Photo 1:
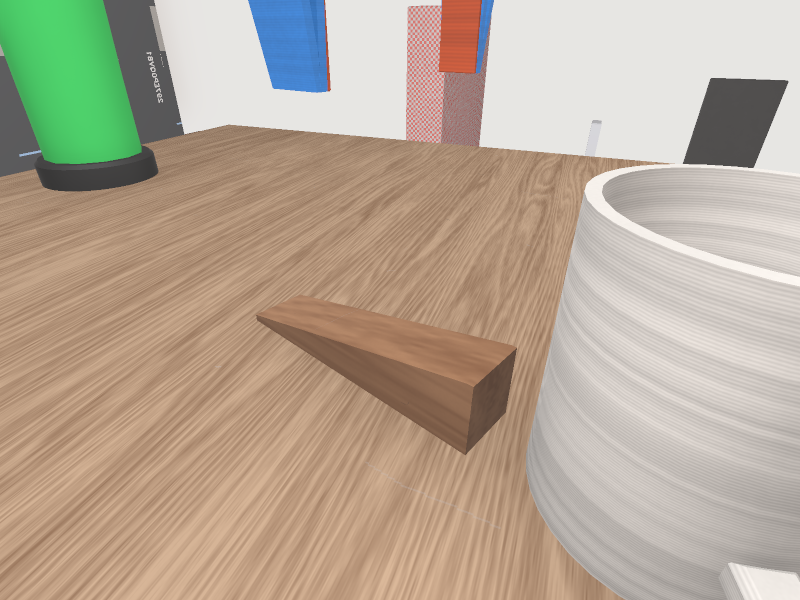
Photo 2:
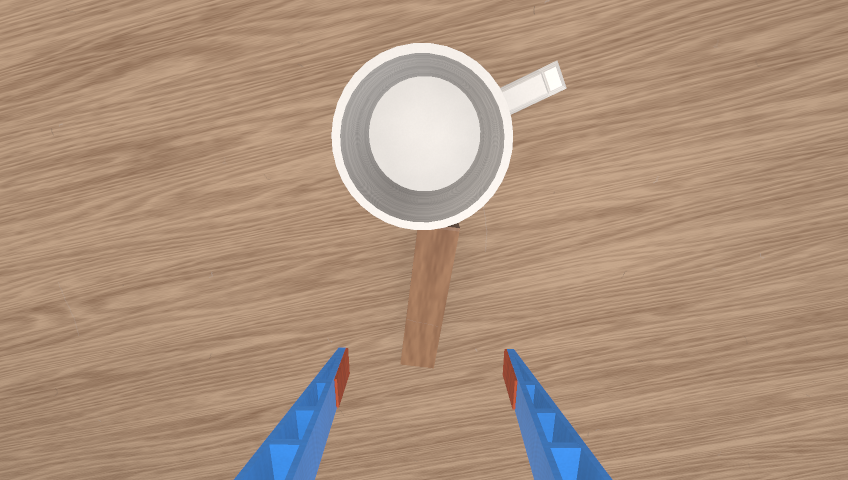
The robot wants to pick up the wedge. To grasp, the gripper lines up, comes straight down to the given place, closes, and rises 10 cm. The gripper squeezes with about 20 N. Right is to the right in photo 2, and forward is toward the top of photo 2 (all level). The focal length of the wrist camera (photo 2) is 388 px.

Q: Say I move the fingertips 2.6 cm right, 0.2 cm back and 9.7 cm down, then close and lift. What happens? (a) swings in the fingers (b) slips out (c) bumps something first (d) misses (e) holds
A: c

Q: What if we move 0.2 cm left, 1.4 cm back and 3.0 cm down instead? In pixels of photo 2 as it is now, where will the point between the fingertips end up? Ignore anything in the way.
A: [422, 349]

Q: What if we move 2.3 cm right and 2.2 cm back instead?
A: [477, 405]
